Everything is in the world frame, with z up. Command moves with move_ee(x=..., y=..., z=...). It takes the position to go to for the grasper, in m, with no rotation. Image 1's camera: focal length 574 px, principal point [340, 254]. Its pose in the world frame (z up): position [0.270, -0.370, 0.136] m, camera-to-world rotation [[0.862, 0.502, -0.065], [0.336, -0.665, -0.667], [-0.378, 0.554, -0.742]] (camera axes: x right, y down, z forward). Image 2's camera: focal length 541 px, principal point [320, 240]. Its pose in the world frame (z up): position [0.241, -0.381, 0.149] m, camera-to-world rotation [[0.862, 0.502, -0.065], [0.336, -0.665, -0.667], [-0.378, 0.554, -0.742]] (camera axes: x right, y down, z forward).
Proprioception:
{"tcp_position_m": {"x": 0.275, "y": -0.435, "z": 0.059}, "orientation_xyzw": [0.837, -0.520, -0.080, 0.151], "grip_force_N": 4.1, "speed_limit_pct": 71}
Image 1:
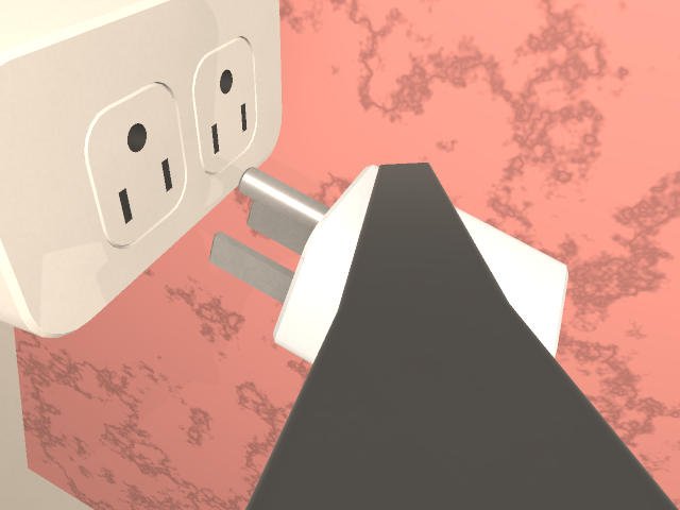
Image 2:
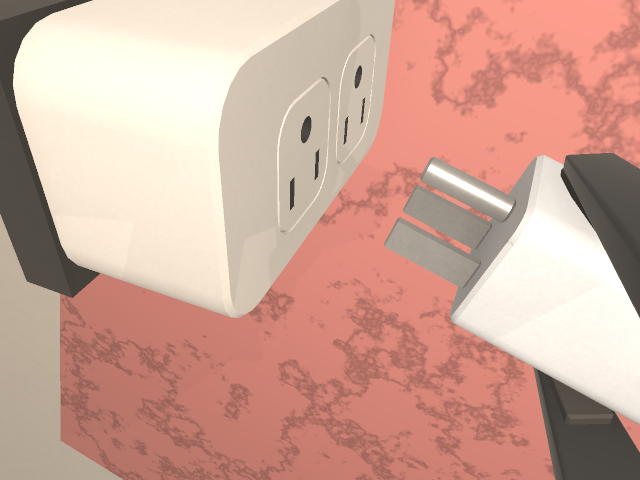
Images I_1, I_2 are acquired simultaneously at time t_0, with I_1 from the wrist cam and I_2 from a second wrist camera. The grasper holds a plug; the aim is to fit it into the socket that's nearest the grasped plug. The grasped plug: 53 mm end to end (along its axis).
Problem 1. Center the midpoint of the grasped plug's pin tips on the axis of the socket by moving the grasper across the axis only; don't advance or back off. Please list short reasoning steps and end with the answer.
Now at {"x": 0.275, "y": -0.435, "z": 0.059}
Move by {"x": 0.000, "y": 0.000, "z": -0.004}
x: 0.275 + 0.000 = 0.275
y: -0.435 + 0.000 = -0.435
z: 0.059 - 0.004 = 0.055
So: move_ee(x=0.275, y=-0.435, z=0.055)

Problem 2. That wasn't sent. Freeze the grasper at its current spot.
move_ee(x=0.275, y=-0.435, z=0.059)
